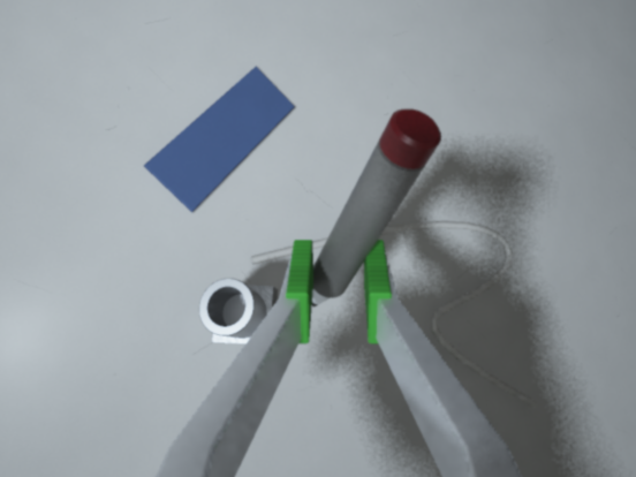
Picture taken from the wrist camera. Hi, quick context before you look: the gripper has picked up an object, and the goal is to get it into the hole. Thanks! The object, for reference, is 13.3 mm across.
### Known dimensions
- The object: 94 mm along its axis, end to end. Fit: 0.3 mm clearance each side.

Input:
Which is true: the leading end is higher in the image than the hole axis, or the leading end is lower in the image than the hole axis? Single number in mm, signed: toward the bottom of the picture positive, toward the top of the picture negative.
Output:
-0.3
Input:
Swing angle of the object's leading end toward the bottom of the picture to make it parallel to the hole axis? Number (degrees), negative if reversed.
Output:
-21.5
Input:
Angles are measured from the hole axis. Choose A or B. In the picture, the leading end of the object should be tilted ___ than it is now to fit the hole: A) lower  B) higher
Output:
B
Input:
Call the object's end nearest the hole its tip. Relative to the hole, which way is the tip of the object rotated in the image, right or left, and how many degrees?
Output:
Left, 17.1 degrees
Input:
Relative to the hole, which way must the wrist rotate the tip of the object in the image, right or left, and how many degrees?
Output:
Right, 17.1 degrees
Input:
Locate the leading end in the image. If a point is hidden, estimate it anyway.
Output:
(313, 305)
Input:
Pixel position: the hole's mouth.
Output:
(226, 306)
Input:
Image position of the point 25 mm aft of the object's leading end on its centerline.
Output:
(333, 270)
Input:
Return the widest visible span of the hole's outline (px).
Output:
42
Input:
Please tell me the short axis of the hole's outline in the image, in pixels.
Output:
38
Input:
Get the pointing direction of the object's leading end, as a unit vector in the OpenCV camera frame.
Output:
[-0.30, 0.68, 0.67]
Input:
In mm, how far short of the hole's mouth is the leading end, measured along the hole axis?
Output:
Can't tell exactly when looking along the axis: roughly 0 to 6 mm. A look from the side would settle it.
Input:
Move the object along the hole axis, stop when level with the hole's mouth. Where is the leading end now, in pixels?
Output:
(313, 305)
